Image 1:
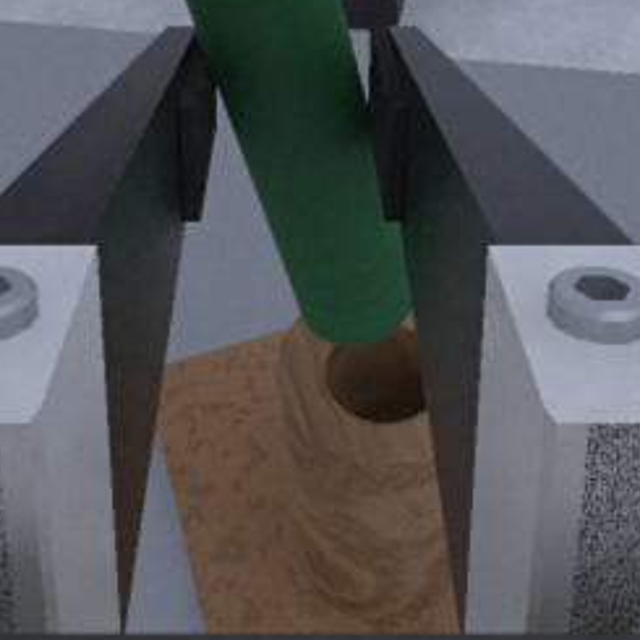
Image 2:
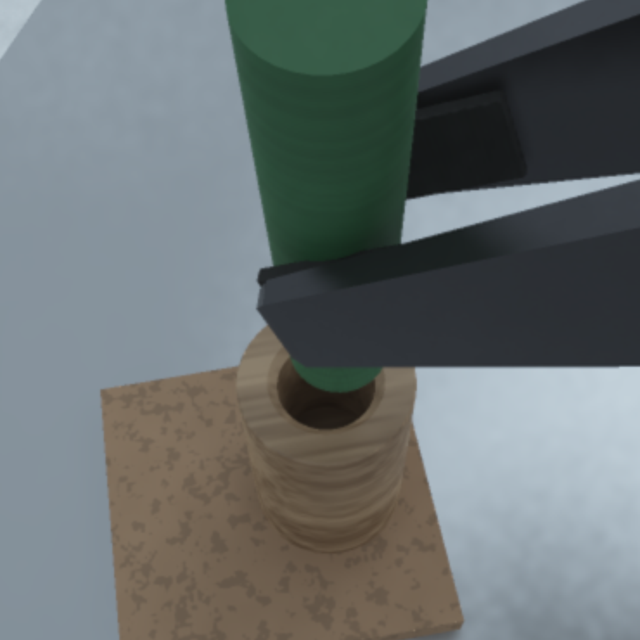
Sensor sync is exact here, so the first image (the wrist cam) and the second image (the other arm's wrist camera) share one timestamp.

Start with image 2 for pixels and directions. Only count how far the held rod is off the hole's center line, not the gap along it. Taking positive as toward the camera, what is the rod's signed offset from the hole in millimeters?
+4.2 mm
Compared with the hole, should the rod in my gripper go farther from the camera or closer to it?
It should go farther from the camera.
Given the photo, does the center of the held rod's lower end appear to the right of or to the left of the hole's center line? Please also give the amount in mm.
2.7 mm right
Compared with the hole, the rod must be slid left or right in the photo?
Left
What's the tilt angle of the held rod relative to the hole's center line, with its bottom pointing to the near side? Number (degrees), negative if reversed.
-9.2
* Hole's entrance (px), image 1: (383, 364)
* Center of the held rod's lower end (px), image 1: (357, 296)
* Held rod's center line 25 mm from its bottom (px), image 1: (324, 192)
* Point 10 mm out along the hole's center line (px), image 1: (382, 330)
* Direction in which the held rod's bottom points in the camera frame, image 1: [0.23, 0.74, 0.63]
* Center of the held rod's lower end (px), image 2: (338, 344)
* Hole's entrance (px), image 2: (326, 380)
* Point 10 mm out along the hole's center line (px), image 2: (325, 358)
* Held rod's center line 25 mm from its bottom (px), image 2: (336, 291)
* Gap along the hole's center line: 23.2 mm
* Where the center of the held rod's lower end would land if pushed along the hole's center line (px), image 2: (338, 398)
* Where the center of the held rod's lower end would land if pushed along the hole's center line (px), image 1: (362, 380)
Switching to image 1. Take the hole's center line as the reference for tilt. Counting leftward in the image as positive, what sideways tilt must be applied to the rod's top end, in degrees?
-9.2°
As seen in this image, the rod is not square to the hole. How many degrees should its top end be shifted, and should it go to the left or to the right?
9.2 degrees, to the right
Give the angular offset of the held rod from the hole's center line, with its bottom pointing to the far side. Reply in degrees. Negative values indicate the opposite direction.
0.1
